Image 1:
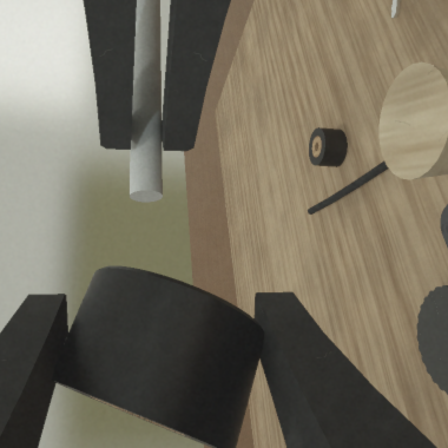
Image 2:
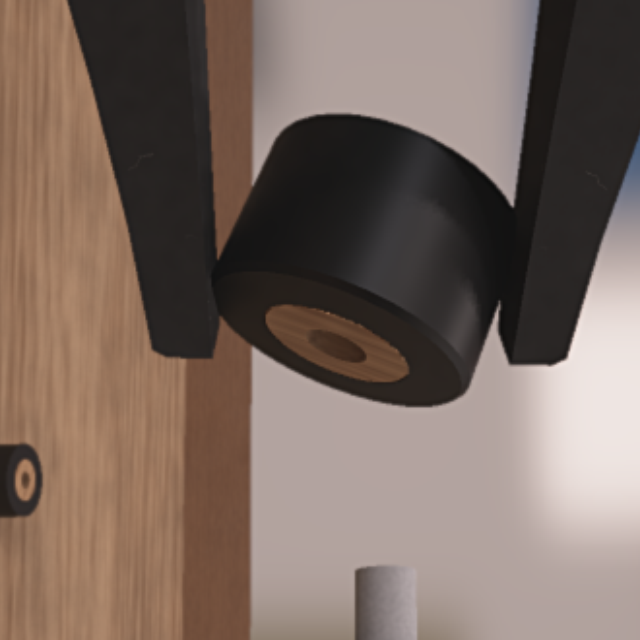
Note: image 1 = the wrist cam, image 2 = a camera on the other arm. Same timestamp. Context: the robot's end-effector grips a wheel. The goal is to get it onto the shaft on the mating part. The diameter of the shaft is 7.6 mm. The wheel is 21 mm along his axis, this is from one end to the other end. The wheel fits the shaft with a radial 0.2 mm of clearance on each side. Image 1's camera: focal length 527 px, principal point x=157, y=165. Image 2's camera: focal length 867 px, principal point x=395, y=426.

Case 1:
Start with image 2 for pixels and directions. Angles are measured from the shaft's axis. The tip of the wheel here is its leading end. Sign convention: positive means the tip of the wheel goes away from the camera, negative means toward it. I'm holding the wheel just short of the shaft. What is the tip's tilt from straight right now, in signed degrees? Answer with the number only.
2
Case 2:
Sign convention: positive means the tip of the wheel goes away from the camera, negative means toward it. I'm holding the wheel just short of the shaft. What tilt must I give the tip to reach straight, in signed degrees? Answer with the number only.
-2
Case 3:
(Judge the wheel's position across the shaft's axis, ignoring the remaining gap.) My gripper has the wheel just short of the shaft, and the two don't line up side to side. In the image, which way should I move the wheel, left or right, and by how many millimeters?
Right, 6.0 mm
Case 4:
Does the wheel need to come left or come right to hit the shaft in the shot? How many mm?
Right, 6.0 mm
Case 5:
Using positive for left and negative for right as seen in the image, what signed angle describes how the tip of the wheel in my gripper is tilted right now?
21°
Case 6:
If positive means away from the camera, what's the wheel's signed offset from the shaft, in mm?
-10.5 mm
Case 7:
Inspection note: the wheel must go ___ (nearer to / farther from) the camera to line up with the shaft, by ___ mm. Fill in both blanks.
Farther from, 10.5 mm
